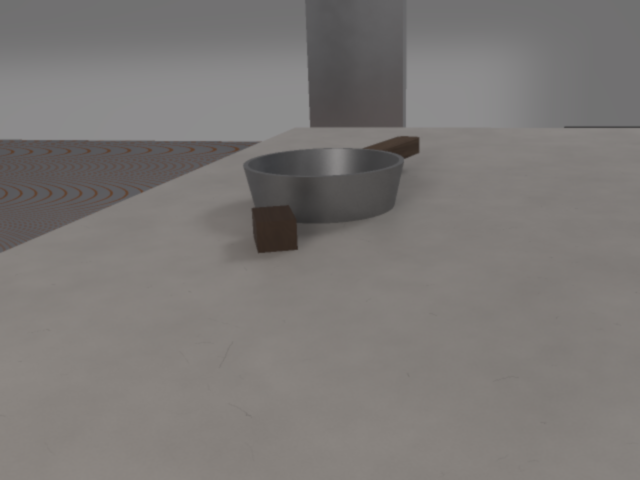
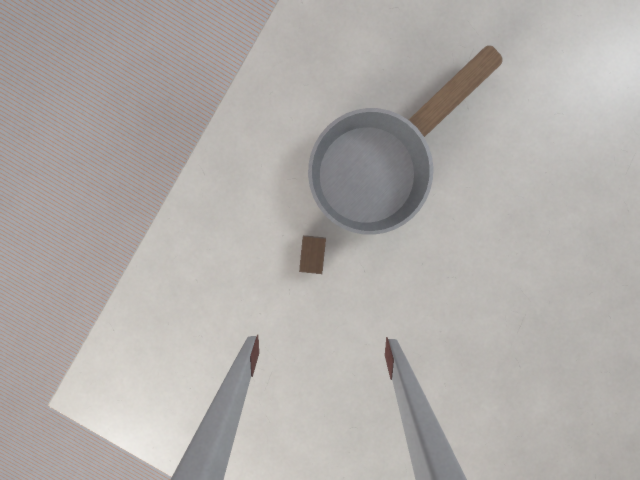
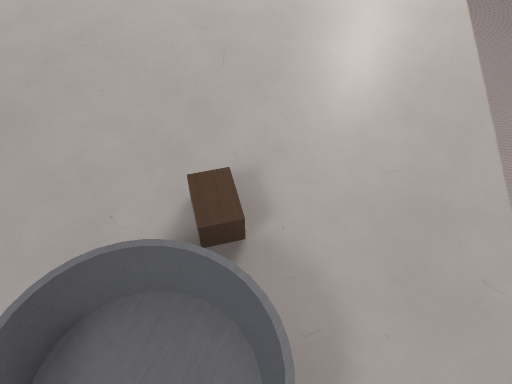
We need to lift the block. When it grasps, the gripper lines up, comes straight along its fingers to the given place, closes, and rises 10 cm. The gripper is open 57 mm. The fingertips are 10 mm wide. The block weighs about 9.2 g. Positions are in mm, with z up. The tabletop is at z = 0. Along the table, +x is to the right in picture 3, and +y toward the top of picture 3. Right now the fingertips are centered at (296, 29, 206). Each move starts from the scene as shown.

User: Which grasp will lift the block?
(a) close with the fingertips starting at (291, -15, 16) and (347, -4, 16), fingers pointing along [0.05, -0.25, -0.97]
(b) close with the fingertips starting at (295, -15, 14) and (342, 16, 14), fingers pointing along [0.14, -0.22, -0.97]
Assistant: (b)

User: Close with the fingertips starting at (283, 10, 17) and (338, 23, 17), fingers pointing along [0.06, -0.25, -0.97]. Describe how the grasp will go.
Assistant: It's held firmly, and lifts cleanly.

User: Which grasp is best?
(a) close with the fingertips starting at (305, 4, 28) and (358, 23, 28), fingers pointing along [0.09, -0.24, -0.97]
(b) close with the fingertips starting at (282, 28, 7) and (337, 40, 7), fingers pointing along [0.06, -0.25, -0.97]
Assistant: (b)

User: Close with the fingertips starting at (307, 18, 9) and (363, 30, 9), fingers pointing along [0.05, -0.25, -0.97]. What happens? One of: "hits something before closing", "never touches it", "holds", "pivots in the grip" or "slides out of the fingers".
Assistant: hits something before closing

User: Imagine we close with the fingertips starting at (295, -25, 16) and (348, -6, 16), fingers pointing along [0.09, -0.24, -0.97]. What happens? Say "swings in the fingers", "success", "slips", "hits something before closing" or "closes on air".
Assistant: hits something before closing

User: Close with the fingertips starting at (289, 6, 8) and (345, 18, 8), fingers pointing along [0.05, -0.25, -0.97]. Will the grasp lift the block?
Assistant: Yes.

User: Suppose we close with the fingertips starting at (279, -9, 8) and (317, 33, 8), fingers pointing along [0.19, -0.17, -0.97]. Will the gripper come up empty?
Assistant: Yes.
